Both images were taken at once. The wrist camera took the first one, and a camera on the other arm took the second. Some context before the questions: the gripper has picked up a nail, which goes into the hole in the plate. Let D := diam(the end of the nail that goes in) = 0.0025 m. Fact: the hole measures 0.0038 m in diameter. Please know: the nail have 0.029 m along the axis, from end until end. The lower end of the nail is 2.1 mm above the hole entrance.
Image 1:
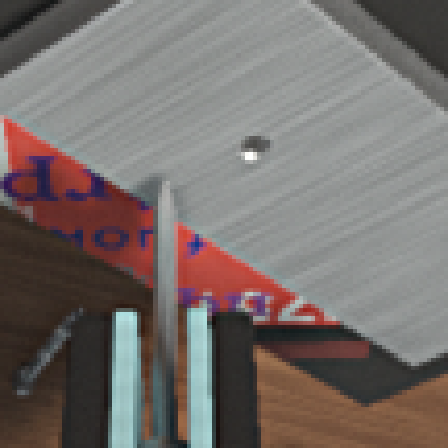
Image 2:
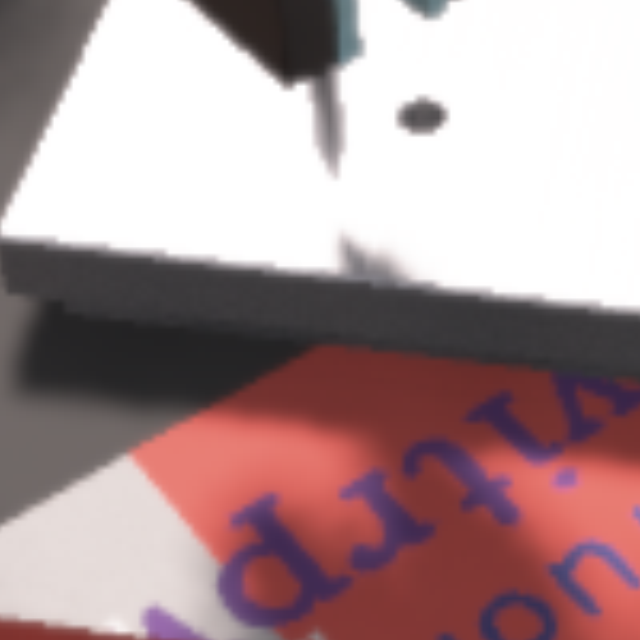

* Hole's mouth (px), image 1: (253,147)
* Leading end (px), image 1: (165,181)
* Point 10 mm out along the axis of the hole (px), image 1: (259,226)
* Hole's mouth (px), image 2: (422,115)
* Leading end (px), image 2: (334,180)
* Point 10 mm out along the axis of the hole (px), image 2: (415,18)
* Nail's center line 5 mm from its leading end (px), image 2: (329,131)
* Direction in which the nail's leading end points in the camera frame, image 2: [0.01, 0.78, 0.63]
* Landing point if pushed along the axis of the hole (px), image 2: (336,200)
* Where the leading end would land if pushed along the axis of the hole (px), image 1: (165,165)
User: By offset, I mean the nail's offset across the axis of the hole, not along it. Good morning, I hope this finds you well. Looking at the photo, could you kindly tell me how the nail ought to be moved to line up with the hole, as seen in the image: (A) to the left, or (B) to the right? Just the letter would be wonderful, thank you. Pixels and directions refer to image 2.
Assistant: B
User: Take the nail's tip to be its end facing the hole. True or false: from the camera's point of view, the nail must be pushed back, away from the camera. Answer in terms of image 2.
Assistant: True
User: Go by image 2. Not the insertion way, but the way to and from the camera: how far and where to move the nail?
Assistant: 8.5 mm farther from the camera
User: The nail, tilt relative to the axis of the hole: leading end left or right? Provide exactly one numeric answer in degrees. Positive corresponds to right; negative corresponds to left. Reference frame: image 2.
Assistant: 0
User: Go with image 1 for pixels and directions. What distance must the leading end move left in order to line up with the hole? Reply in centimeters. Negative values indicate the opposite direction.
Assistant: -1.06
